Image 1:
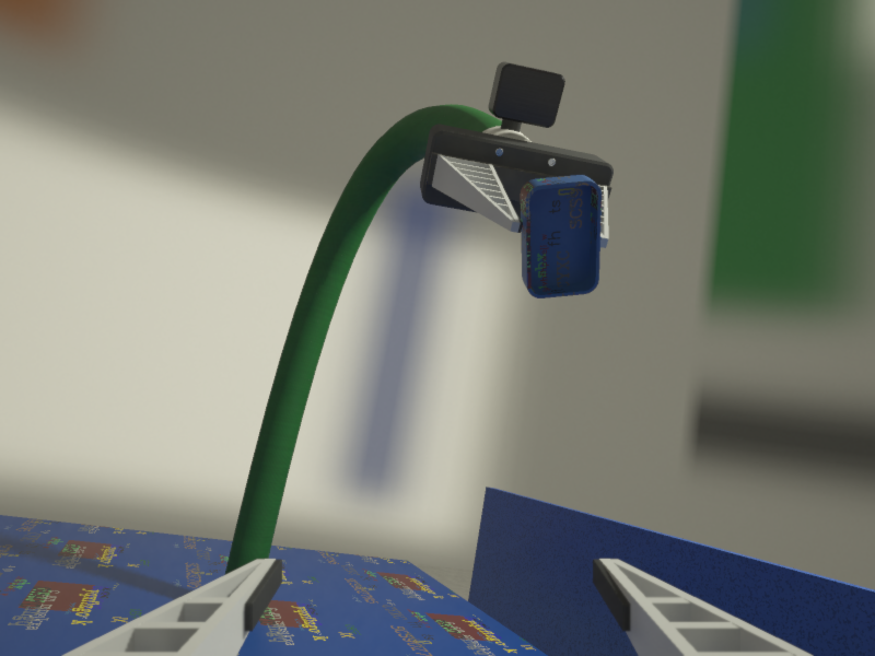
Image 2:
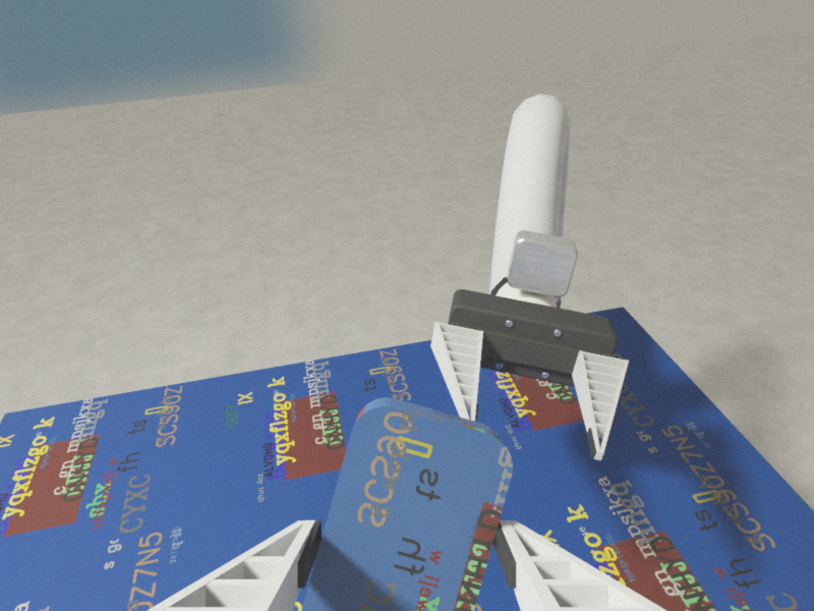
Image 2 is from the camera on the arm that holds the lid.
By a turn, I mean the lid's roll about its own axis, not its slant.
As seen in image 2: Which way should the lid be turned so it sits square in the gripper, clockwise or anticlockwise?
anticlockwise
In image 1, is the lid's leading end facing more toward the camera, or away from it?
toward
